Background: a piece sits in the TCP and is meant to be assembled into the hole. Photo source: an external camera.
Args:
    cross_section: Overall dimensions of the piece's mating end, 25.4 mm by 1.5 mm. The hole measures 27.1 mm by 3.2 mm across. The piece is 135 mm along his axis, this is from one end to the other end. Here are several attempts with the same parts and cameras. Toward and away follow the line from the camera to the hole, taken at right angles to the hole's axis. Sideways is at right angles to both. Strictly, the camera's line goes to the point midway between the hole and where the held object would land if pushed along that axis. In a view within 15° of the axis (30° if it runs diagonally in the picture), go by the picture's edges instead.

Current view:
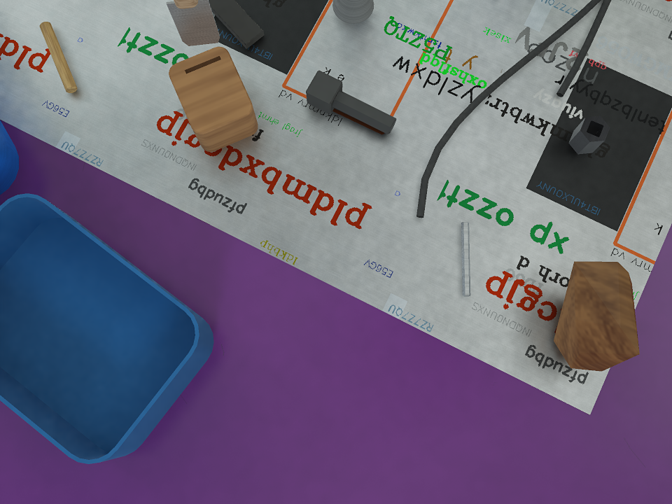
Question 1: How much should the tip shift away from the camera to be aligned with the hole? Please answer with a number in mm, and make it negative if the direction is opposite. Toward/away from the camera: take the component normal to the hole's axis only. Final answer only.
-1.1

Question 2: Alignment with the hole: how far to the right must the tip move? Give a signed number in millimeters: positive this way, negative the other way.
-5.4

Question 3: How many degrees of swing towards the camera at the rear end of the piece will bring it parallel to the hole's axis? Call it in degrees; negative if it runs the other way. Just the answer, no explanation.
0
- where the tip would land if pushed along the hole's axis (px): (209, 60)
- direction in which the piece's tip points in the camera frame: [0.00, 0.20, 0.98]

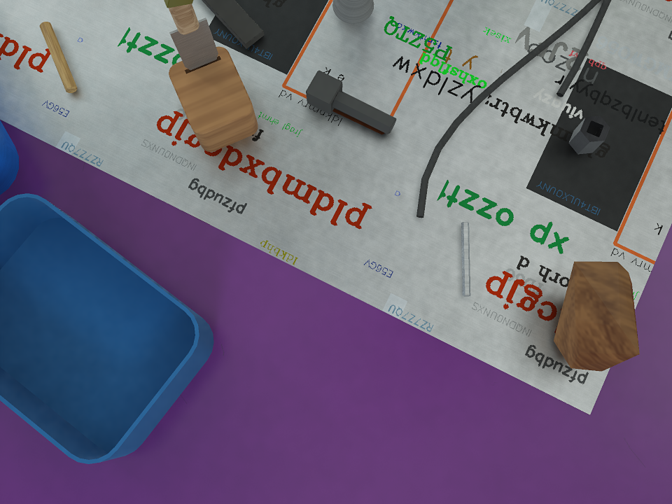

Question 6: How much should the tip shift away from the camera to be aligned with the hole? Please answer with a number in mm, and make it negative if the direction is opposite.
0.0

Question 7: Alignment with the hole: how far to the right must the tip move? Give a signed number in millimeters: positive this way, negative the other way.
-0.4

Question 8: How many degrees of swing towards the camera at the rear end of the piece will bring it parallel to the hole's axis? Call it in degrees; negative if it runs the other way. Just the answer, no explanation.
0
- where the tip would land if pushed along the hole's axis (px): (203, 64)
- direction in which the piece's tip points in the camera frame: [0.00, 0.20, 0.98]

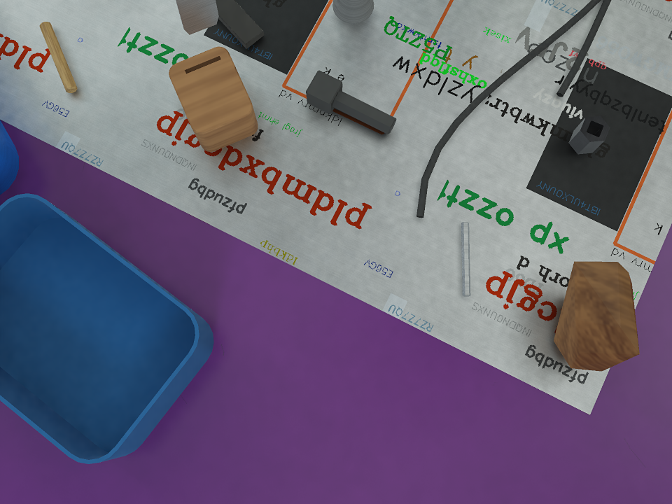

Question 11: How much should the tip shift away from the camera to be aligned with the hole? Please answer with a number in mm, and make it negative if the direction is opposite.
-11.8

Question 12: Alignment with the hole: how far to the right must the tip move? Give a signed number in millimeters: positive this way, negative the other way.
-8.7

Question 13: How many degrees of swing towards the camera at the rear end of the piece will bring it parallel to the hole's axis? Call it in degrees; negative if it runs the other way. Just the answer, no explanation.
+6
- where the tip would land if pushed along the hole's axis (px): (209, 46)
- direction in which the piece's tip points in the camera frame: [-0.03, 0.32, 0.95]
